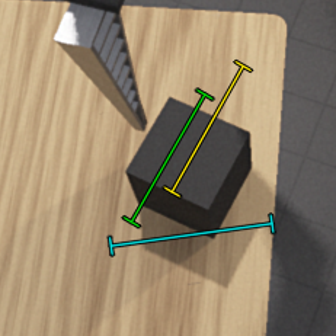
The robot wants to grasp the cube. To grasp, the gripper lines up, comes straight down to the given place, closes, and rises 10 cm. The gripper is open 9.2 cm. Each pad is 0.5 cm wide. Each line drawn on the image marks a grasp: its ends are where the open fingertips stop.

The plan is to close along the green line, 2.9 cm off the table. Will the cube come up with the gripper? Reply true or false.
true
